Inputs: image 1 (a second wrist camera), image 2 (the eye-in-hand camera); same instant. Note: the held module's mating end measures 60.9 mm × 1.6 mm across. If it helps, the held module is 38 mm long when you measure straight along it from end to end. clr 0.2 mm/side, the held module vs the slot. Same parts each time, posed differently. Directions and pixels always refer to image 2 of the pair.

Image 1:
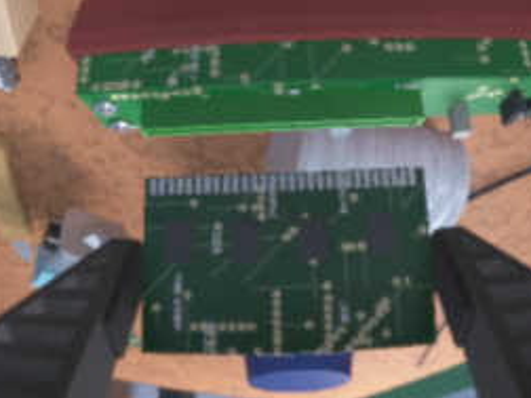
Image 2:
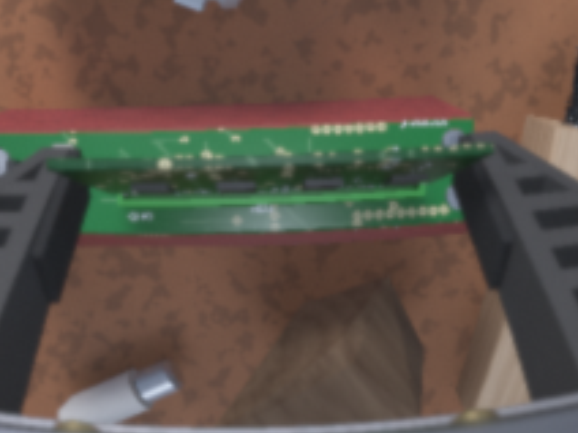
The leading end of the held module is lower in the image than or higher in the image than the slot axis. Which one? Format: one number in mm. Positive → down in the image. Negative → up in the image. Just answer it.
0.0

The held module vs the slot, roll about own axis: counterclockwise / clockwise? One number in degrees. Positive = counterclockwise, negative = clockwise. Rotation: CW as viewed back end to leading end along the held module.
0

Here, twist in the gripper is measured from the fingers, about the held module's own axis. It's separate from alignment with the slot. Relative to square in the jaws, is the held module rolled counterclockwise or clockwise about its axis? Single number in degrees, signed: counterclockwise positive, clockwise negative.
0
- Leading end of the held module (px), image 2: (271, 187)
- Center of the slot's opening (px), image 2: (271, 192)

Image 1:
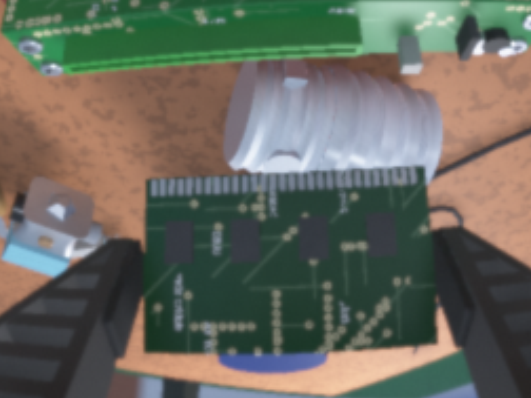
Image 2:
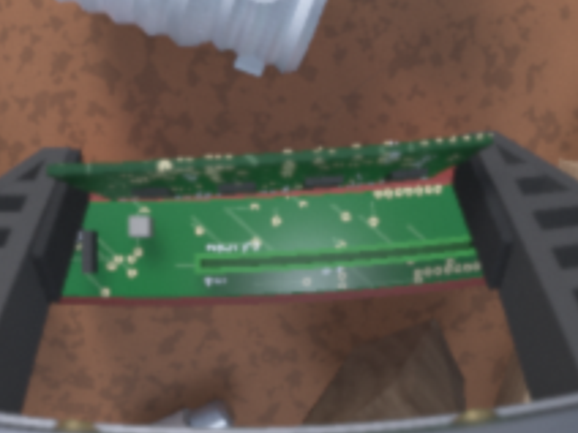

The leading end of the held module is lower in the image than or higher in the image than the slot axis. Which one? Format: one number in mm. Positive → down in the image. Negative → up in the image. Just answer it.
-13.2

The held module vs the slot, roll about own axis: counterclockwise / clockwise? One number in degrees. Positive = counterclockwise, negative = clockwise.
1

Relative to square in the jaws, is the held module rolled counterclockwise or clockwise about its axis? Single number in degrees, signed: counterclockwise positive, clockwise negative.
2
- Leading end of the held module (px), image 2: (271, 188)
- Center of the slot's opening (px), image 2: (341, 257)

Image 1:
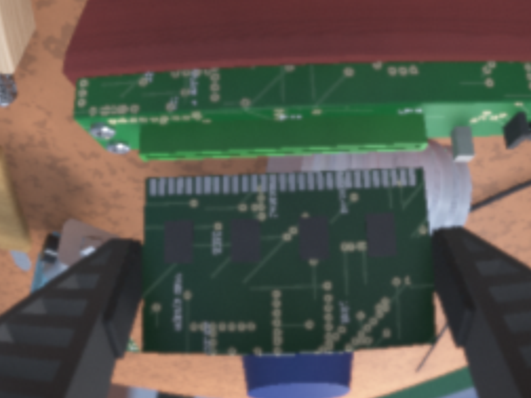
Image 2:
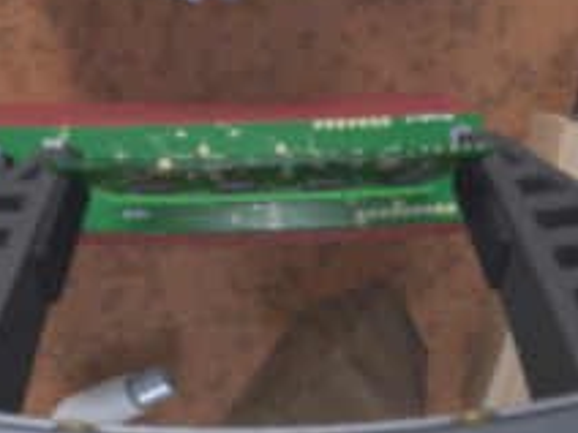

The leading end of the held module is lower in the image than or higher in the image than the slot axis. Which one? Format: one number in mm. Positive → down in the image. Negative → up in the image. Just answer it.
0.1

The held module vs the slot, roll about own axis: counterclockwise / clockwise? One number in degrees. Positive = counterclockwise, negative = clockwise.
0

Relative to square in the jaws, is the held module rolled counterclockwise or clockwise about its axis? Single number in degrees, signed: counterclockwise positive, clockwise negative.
0
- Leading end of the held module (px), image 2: (271, 187)
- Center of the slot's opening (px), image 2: (271, 189)

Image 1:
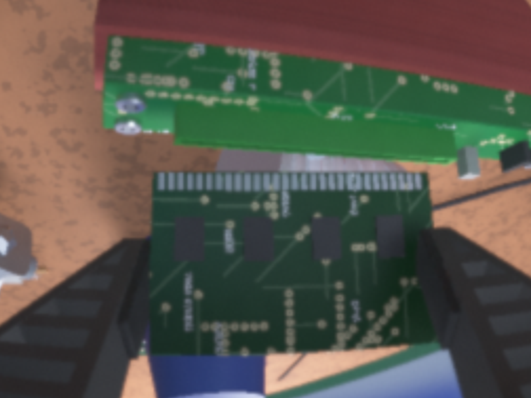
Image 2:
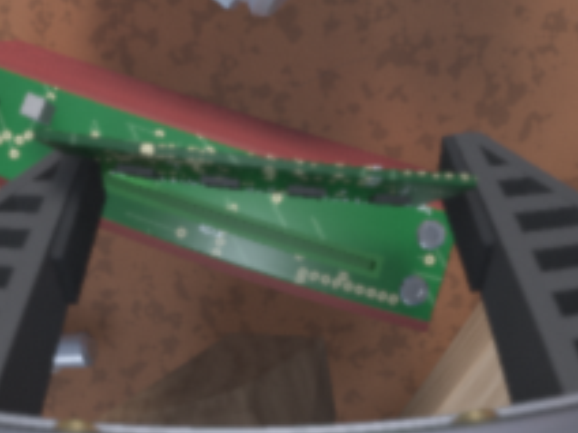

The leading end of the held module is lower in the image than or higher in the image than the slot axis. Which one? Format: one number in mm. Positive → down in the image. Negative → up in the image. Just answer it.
-5.6

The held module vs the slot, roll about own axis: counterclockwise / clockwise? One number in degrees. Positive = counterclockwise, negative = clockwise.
12

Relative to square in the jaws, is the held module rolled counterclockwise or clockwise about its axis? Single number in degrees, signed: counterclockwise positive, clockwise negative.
-8
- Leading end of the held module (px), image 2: (257, 188)
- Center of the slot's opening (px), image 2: (221, 218)
